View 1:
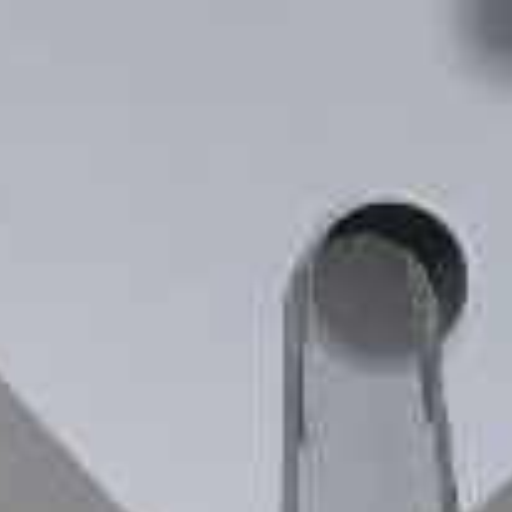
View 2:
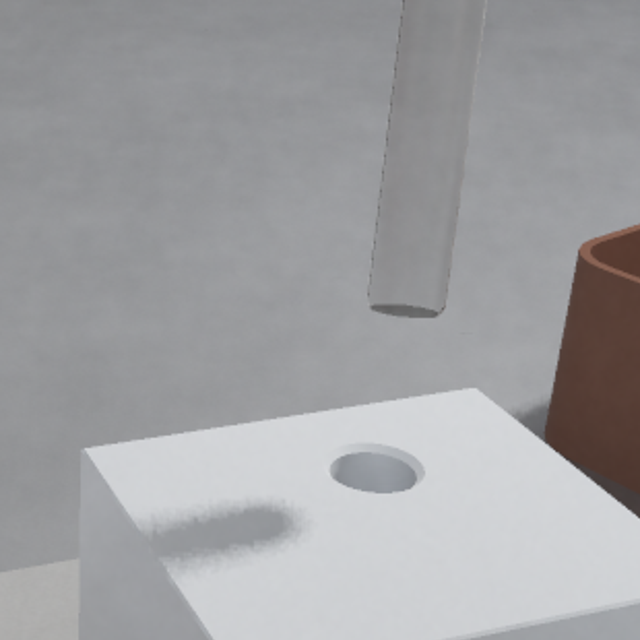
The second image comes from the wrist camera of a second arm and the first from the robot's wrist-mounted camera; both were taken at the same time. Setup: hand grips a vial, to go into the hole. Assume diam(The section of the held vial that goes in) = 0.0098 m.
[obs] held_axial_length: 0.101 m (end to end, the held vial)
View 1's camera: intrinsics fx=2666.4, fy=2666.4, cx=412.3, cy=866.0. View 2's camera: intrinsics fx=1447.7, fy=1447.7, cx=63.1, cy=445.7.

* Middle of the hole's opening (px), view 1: (389, 283)
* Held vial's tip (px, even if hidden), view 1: (358, 301)
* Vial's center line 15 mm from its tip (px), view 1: (363, 391)
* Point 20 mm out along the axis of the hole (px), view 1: (386, 323)
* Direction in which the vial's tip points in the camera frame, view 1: [-0.04, -0.54, 0.84]
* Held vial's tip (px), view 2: (404, 310)
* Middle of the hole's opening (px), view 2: (373, 467)
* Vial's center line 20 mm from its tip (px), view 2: (425, 150)
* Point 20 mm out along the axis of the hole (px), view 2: (390, 333)
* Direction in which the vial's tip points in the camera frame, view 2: [-0.06, 0.96, 0.28]
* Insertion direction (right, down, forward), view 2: [0.00, 0.87, 0.49]
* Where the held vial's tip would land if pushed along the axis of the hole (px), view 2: (383, 477)
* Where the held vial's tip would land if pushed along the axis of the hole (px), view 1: (365, 255)

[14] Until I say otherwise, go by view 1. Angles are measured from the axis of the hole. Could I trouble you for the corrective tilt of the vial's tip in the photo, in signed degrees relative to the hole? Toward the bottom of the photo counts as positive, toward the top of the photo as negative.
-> +13°

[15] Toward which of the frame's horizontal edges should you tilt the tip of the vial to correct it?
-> Toward the bottom edge

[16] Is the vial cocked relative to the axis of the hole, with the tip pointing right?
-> No

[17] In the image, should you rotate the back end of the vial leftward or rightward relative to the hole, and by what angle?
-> Leftward, 2°

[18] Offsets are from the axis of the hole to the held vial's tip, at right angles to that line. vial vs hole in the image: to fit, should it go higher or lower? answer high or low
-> low

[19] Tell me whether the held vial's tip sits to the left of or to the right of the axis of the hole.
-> Left

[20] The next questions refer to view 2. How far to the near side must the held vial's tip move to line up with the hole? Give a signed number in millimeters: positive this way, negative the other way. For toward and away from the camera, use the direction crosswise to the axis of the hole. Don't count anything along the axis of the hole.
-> -2

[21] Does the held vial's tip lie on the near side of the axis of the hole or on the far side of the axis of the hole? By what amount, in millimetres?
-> 2 mm to the near side
